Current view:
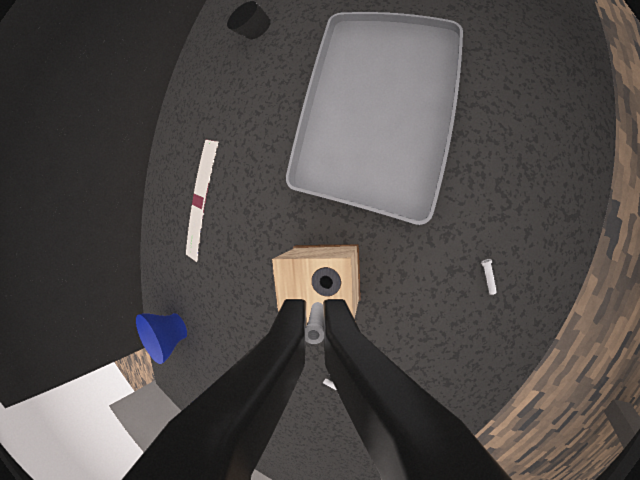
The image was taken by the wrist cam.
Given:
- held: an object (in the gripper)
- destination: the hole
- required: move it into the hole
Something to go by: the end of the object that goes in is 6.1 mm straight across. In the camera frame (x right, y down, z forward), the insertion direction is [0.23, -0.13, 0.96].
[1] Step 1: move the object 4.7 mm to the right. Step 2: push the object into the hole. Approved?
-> Not yet. That move goes the wrong way. Swing the object's back end 10° to the left, pivoting on its leading end. Move the object 4.7 mm to the left. Then guide it straight in.
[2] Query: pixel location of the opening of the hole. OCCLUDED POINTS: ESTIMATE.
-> (325, 282)
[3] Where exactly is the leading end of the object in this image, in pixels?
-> (317, 307)
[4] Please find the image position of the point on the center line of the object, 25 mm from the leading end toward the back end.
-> (313, 333)
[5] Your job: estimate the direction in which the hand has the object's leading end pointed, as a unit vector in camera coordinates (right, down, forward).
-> [0.05, -0.12, 0.99]
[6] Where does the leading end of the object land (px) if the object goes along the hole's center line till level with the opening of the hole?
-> (332, 283)
